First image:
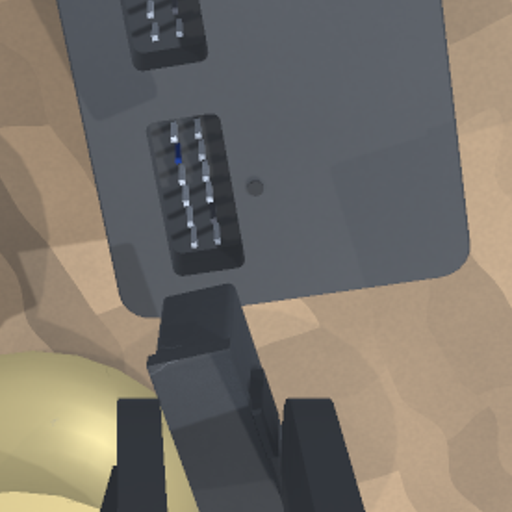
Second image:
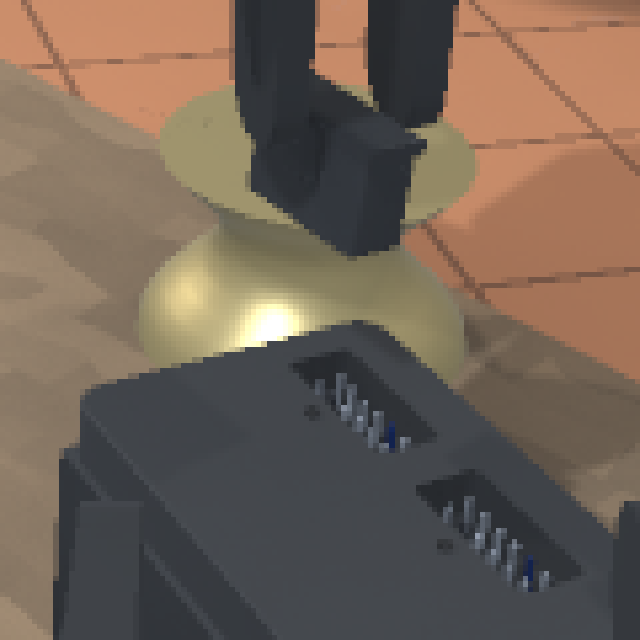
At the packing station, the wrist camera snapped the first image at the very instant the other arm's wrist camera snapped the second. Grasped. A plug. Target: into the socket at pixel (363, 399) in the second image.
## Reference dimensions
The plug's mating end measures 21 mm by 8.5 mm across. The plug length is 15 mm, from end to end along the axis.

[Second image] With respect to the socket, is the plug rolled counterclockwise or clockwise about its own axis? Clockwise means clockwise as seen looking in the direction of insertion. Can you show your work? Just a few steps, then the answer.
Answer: Across its leading end, its midline runs from (295, 223) to (347, 210)
Matched to the socket, that would run from (292, 221) to (349, 212)
So it's rolled about 7° counterclockwise
=> counterclockwise

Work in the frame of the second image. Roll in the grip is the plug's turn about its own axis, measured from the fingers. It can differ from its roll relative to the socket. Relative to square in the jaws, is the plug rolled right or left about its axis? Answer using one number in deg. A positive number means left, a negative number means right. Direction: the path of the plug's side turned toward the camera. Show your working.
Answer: Across its leading end, its midline runs from (295, 223) to (347, 210)
Square in the fingers, that would run from (290, 218) to (352, 215)
So it's rolled about 18° right
=> -18

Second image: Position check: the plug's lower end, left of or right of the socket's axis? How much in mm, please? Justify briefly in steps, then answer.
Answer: Leading end at (321, 216), socket at (363, 399)
Gap along the axis ≈ 20.2 mm
Pushed straight in, it lands at (308, 354)
Its miss has a component of 59.0 px left
Scale that way ≈ 7.91 px/mm
Offset = 59.0 / 7.91 = 7.5 mm
=> left, 7.5 mm

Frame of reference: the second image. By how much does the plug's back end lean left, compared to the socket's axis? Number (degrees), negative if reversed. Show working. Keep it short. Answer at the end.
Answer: Leading end at (321, 216)
10 mm back along its center line: (333, 144)
If it were straight, that would be at (328, 145)
The difference has a component of 4.8 px right
At about 8.11 px/mm, that's 4.8 / 8.11 = 0.6 mm
Its back end leans asin(0.6 / 10) = 3° that way, so its leading end points left
=> -3

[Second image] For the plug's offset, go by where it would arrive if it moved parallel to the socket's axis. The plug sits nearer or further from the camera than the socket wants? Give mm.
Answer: Further, 9.0 mm.

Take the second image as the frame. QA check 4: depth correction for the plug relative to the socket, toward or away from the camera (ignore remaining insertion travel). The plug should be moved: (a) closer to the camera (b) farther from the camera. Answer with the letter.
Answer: a

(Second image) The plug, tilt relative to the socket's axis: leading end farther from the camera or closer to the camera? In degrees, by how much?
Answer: closer, 2°

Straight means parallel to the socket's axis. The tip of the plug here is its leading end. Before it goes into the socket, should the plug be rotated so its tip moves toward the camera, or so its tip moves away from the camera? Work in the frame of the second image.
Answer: It should be rotated so its tip moves away from the camera.
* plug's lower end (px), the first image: (223, 365)
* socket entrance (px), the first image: (196, 196)
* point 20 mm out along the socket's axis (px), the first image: (199, 277)
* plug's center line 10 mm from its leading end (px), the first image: (220, 417)
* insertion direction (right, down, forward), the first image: [0.04, -0.37, 0.93]
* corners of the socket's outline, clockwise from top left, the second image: (286, 363), (347, 348), (443, 437), (379, 455)
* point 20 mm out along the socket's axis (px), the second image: (378, 260)
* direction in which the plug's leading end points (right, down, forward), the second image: [-0.13, 0.92, 0.36]
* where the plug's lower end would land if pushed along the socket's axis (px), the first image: (218, 276)

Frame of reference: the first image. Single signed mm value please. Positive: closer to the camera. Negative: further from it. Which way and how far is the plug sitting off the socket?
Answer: -11.5
